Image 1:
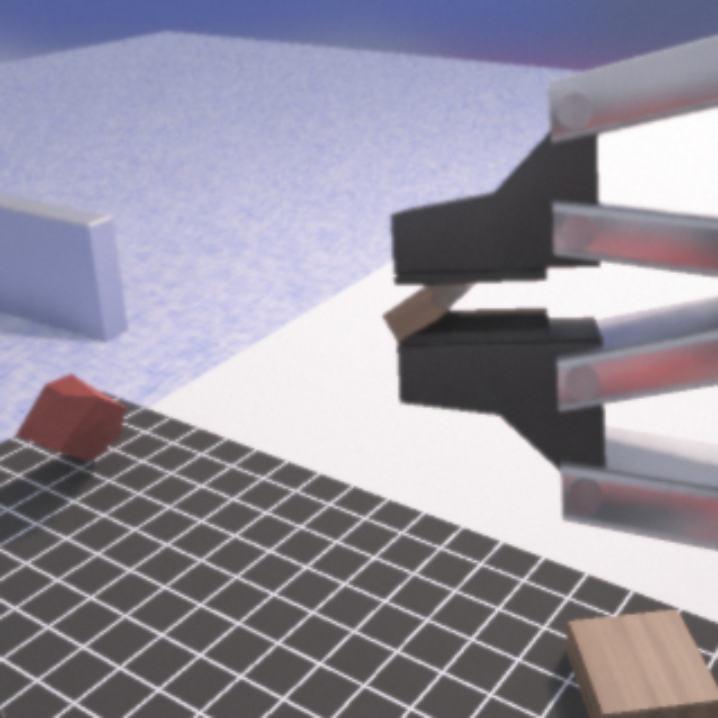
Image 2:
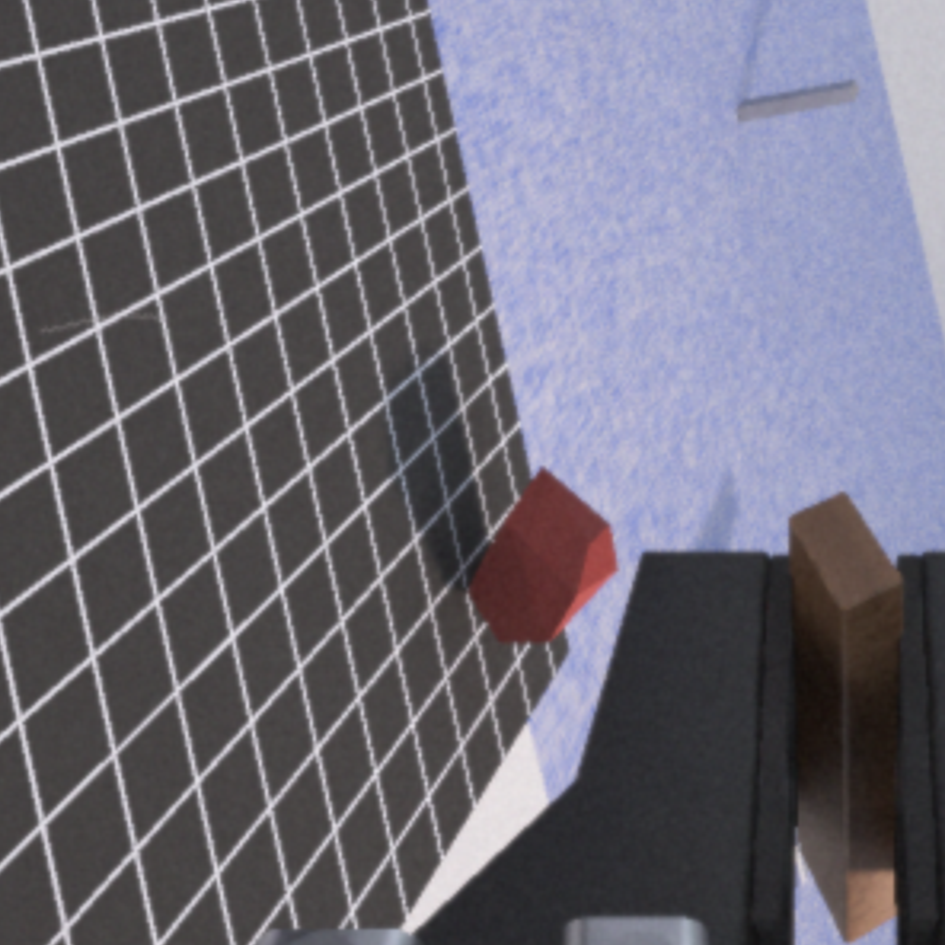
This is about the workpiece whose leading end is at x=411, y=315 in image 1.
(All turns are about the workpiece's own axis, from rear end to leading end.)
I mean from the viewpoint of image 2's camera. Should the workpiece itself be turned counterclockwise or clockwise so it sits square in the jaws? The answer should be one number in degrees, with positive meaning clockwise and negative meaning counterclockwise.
28
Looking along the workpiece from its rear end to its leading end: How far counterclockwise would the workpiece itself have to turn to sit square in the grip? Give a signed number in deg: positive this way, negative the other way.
28
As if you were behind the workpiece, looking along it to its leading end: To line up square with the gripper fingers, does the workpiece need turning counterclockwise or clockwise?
counterclockwise
